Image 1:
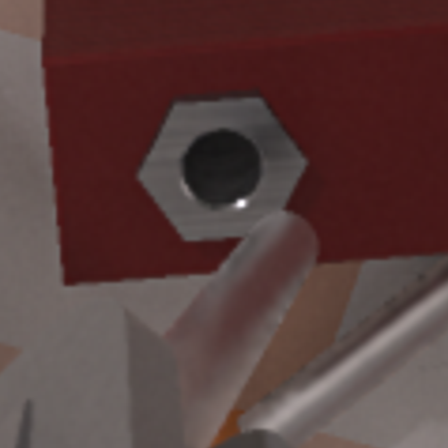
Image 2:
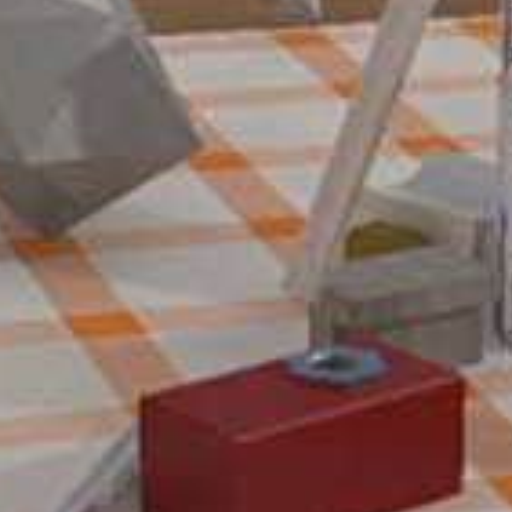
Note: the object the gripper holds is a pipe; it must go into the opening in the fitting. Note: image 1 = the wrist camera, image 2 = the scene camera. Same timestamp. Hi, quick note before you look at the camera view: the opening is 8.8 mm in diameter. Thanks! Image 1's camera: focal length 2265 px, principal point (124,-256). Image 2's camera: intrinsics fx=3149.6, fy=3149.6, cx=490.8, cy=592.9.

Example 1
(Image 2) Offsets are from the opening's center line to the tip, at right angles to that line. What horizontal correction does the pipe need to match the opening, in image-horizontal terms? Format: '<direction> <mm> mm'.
right 6.2 mm

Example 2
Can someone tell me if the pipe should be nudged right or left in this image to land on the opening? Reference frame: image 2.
It should be nudged right.

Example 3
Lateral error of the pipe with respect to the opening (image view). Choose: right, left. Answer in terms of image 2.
Left

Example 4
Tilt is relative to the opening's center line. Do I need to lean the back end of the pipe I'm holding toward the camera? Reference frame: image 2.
No.

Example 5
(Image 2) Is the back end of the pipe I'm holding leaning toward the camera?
Yes.

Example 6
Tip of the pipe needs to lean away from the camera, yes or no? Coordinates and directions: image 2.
No

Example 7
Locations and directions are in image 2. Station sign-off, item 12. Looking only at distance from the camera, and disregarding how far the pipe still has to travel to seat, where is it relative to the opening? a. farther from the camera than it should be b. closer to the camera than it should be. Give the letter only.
b

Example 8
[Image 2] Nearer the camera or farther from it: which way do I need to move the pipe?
Farther from it.

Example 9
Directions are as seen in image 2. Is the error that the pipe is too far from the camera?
No

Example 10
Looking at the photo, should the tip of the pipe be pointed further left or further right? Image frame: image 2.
It should be pointed further right.

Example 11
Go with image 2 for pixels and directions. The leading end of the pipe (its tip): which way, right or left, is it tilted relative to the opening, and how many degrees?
Left, 18.7°

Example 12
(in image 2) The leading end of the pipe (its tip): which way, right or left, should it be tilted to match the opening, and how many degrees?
Right, 18.7°
